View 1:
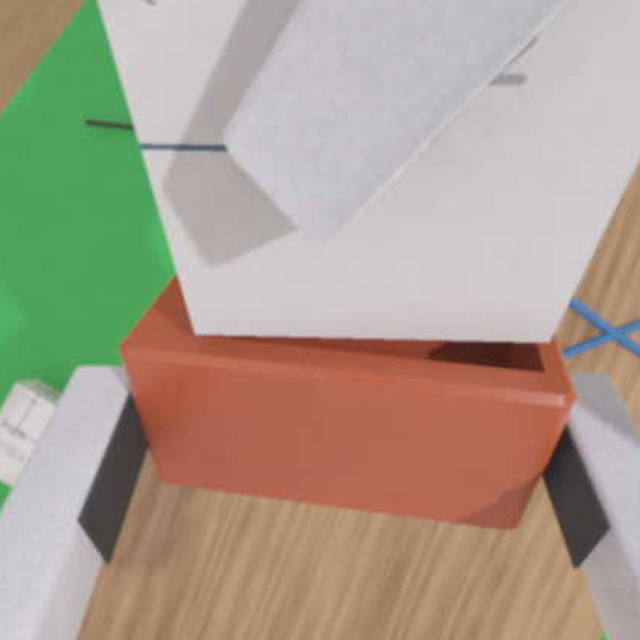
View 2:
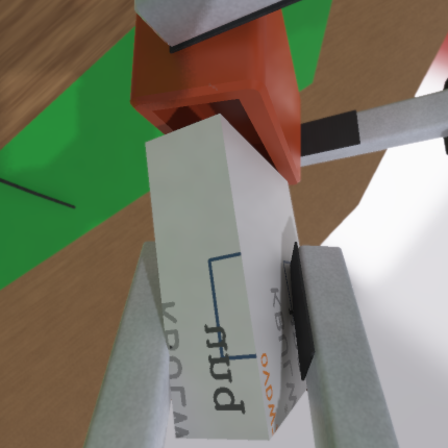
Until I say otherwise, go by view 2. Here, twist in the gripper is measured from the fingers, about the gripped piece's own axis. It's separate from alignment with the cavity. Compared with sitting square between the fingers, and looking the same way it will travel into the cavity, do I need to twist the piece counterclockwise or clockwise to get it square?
clockwise

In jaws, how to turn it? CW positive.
+24°

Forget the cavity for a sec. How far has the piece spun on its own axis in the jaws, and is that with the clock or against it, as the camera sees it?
24 degrees against the clock

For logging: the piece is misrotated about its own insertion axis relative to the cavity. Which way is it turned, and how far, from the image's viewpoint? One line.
counterclockwise 7 degrees

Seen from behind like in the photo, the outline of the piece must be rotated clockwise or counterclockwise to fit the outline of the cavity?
clockwise

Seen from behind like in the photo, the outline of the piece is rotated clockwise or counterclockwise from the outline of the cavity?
counterclockwise

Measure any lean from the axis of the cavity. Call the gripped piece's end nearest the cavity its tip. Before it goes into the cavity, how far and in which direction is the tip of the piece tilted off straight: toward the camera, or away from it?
4° away from the camera

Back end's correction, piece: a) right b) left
b
